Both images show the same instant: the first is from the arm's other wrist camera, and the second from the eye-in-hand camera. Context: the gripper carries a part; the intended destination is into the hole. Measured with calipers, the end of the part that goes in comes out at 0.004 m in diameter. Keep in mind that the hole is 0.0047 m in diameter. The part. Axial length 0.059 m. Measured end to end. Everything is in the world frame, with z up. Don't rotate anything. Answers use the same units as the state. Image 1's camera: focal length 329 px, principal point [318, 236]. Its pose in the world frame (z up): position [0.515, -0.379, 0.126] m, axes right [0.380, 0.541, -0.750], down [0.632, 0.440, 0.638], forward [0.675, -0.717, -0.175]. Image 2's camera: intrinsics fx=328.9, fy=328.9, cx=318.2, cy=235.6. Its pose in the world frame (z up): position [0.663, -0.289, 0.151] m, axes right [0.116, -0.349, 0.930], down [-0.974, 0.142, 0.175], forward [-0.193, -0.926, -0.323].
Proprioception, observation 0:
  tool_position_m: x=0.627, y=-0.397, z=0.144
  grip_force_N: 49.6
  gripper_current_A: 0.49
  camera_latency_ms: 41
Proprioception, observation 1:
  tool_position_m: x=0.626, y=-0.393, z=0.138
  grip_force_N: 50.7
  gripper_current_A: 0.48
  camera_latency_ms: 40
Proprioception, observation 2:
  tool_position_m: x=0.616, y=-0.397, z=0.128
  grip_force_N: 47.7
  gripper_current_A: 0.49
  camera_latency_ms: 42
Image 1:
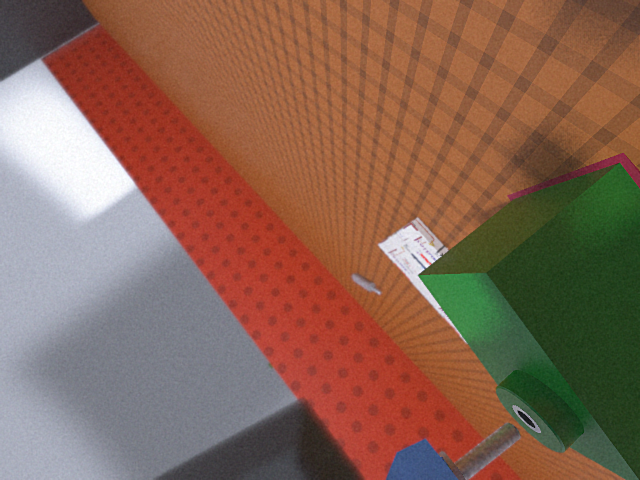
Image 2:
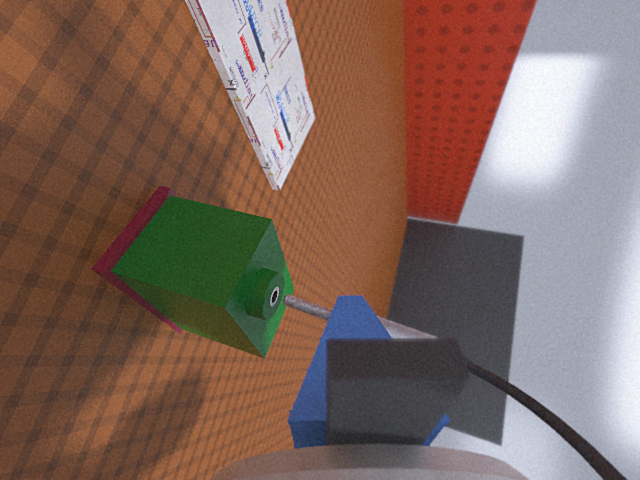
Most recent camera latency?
42 ms
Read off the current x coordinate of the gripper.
0.616 m
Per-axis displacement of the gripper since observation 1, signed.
x=-0.010, y=-0.004, z=-0.010
